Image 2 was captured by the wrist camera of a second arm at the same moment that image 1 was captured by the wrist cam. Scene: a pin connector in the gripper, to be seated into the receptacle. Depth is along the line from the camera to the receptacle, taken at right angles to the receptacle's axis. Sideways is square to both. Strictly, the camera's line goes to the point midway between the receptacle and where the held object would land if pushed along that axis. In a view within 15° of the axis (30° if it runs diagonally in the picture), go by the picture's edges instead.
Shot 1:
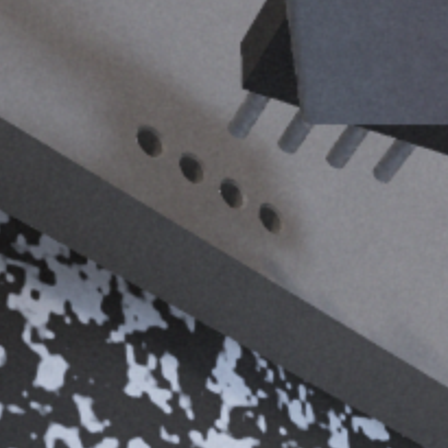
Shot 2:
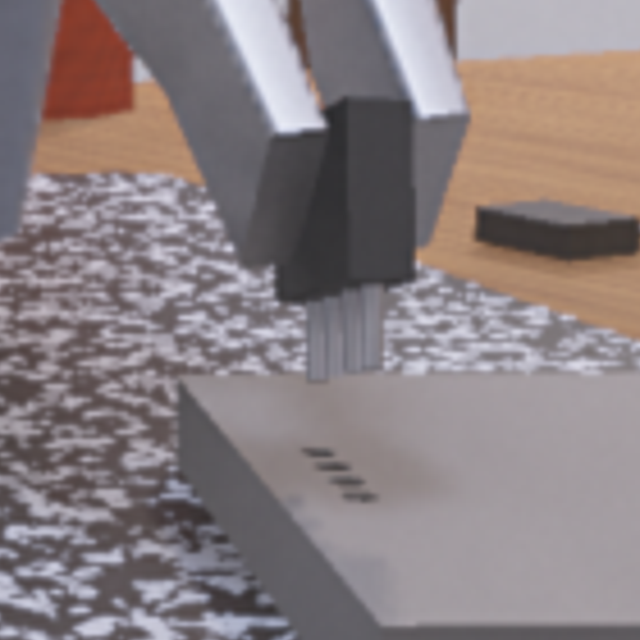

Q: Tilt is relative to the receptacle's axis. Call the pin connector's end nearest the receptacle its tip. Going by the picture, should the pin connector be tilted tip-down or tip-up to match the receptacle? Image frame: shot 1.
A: tip-up

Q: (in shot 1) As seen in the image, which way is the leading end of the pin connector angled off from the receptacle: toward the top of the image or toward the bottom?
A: bottom

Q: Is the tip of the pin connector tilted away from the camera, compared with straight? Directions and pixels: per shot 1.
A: Yes

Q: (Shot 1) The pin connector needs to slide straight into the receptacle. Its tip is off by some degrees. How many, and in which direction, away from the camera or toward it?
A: 7.4 degrees, away from the camera.

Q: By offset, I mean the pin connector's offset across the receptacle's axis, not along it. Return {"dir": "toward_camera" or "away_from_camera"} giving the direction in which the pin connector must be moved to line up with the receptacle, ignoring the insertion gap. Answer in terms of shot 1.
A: {"dir": "toward_camera"}

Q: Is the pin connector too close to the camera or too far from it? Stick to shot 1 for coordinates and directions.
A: Too far

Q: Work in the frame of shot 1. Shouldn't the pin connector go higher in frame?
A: Yes

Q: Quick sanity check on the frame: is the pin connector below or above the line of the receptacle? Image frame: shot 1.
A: Below

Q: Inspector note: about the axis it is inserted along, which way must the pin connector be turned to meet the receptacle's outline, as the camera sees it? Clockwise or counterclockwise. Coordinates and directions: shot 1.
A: clockwise

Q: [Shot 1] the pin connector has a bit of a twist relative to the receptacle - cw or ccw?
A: ccw

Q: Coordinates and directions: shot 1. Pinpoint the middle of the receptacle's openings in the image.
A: x=213, y=181

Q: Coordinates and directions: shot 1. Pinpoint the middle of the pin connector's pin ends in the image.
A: x=311, y=153

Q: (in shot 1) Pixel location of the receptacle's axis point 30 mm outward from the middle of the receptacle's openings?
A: x=440, y=16

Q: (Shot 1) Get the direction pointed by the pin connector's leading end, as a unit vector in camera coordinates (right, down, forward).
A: [-0.50, 0.66, 0.57]

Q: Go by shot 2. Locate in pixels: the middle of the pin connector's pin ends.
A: x=344, y=375

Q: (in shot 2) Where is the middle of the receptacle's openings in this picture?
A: x=338, y=473

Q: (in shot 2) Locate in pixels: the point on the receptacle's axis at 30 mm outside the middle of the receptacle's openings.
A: x=343, y=152

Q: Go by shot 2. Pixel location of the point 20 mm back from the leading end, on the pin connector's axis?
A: x=340, y=158

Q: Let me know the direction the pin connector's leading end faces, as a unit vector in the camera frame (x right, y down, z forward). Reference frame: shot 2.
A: [-0.04, 0.97, -0.23]

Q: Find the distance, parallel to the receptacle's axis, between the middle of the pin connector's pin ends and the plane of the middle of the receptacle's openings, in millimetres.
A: 10.1 mm

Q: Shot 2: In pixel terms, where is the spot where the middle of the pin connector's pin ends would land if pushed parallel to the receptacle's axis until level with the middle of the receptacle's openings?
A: x=342, y=484

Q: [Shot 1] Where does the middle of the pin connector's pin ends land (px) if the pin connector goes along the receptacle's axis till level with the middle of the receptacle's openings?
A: x=240, y=203

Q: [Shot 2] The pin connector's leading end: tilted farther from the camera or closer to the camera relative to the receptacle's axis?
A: Closer

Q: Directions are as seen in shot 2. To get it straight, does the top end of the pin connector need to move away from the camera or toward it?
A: Toward
